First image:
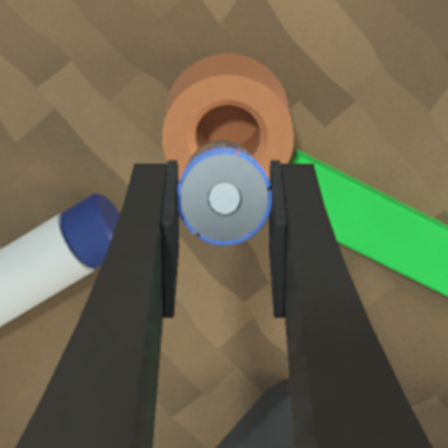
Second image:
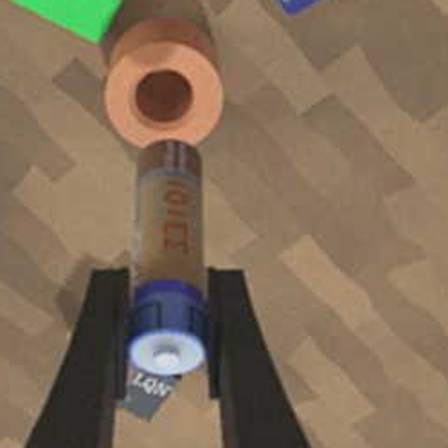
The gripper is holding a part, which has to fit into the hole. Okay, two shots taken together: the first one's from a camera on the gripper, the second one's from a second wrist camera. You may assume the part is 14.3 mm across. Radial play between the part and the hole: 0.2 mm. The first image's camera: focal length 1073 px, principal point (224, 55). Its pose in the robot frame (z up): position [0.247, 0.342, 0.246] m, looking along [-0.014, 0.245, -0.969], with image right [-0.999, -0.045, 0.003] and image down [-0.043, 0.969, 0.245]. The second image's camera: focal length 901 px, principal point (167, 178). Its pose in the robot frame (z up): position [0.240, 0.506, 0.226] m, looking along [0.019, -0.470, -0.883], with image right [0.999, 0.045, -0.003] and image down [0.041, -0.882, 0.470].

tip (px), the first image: (221, 176)
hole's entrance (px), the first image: (227, 138)
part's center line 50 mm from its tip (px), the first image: (224, 197)
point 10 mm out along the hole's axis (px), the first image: (228, 153)
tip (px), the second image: (169, 161)
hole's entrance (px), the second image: (164, 98)
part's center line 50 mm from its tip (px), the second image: (167, 354)
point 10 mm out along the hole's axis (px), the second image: (163, 115)
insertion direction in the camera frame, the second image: [0.00, -0.47, 0.88]
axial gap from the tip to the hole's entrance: 29.9 mm
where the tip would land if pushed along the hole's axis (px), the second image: (169, 107)
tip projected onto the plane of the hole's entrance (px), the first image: (221, 129)
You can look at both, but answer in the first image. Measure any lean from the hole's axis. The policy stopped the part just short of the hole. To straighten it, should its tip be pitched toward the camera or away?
Its tip should be pitched toward the camera.
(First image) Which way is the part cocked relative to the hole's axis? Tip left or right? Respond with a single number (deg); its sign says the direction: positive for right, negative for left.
-1
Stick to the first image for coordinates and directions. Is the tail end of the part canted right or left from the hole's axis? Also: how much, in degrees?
right, 1 degree
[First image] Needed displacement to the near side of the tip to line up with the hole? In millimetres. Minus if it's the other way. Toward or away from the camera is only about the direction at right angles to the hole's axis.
-2.2
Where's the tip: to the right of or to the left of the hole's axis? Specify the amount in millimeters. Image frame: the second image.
right, 1.4 mm
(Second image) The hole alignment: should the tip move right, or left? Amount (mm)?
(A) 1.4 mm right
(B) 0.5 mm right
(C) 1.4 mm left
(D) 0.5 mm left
C
